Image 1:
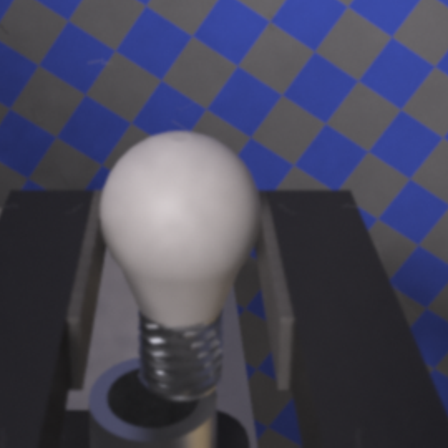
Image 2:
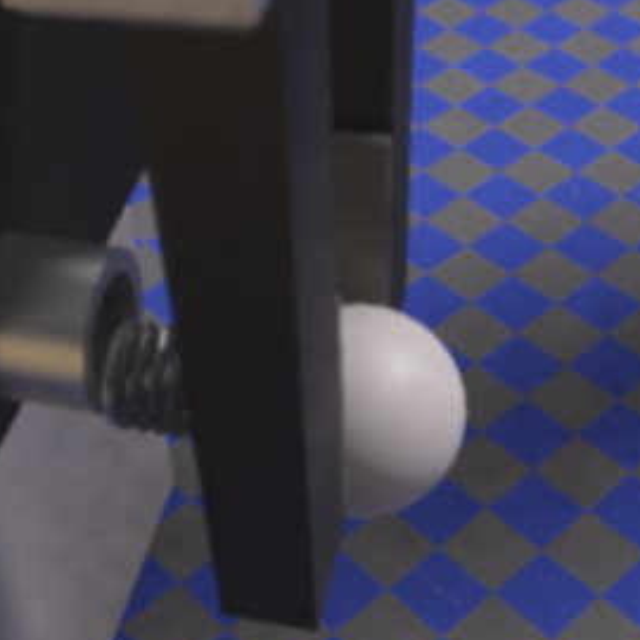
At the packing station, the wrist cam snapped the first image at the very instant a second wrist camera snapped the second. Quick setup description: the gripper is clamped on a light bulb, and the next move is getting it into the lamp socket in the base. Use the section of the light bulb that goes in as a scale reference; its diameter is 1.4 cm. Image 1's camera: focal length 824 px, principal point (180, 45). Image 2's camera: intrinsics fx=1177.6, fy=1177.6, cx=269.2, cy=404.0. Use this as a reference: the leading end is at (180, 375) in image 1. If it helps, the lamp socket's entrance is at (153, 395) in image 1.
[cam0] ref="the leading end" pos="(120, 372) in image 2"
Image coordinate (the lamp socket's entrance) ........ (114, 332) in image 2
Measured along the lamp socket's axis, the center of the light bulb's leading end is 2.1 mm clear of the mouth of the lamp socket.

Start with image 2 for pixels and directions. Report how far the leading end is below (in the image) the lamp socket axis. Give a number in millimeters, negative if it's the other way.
5
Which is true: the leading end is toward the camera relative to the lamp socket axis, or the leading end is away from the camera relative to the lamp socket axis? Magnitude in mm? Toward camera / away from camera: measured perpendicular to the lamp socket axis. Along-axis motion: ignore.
toward, 1 mm
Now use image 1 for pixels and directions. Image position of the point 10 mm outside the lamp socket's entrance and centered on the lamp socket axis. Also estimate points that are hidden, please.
(152, 342)
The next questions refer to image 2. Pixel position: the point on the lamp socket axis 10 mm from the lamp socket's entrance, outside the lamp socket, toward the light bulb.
(191, 344)
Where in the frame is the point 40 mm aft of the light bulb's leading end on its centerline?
(445, 425)
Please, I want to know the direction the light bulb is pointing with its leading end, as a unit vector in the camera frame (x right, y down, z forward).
[-0.97, -0.16, 0.19]
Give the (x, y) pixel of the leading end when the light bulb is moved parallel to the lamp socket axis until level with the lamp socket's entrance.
(105, 370)
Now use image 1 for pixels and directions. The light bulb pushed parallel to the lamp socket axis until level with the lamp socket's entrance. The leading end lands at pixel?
(180, 386)
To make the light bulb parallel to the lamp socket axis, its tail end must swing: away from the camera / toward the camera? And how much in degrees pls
0 degrees
